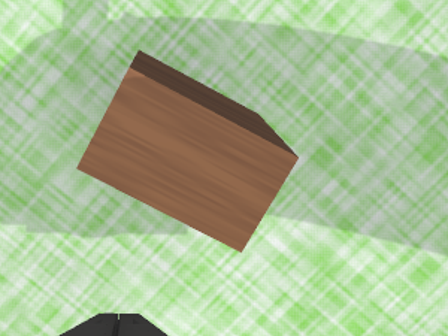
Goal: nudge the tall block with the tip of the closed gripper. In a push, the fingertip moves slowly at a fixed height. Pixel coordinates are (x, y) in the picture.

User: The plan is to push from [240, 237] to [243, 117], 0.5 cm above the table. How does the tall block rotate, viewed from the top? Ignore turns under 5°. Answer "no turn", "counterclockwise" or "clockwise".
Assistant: counterclockwise

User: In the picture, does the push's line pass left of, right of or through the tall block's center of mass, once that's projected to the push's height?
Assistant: Right of it

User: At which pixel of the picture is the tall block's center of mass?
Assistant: [182, 136]
